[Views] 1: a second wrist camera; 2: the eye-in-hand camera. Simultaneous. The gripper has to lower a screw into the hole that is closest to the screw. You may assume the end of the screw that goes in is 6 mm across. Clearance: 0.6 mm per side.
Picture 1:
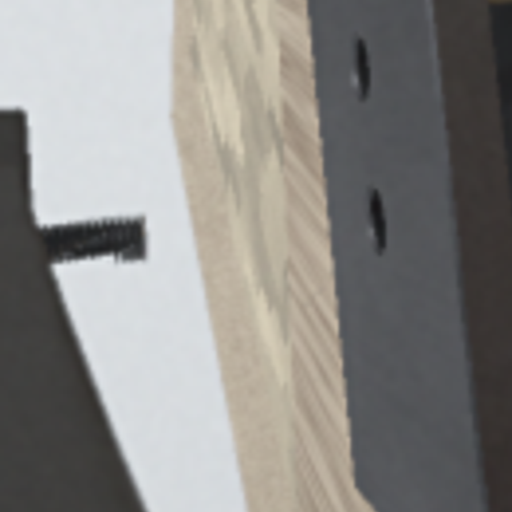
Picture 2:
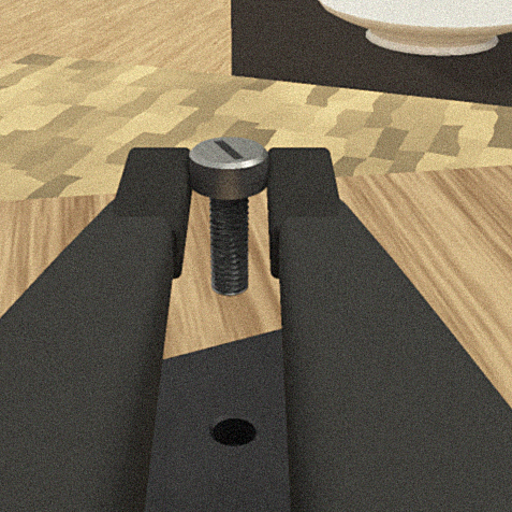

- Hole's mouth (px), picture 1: (375, 219)
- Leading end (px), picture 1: (145, 237)
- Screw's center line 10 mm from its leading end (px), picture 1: (61, 243)
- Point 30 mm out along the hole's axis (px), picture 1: (121, 236)
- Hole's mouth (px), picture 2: (234, 429)
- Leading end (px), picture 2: (229, 287)
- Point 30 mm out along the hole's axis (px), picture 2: (233, 271)
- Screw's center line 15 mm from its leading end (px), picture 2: (229, 198)
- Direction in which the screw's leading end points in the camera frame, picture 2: [0.00, 0.91, 0.41]
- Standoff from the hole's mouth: 27.1 mm
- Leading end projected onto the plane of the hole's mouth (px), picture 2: (231, 428)
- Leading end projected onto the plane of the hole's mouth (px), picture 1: (374, 222)
